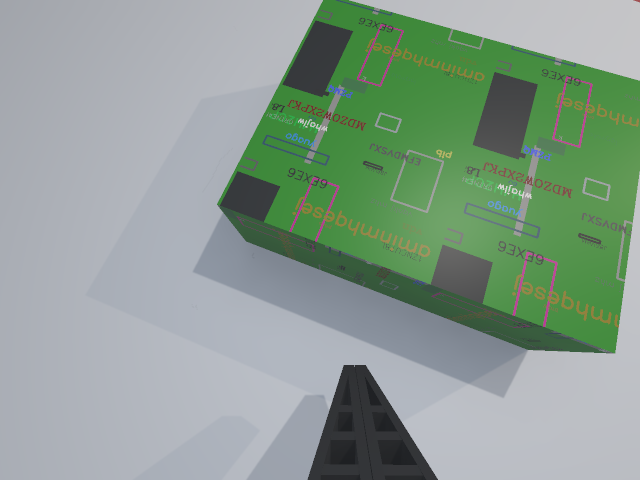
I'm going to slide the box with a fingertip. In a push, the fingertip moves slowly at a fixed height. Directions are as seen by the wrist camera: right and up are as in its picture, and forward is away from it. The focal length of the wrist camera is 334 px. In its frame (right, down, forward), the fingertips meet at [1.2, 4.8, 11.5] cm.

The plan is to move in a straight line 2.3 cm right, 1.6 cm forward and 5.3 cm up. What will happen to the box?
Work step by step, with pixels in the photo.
The push goes from [354, 377] to [408, 225].
In the photo, it goes mostly up.
The center of mass is at [426, 171]. Projected to the push's height, it's at [432, 161].
The push's line passes through the center of mass.
Pushing up, through the center of mass, slides it with almost no turn.
Answer: It slides along with almost no turn.
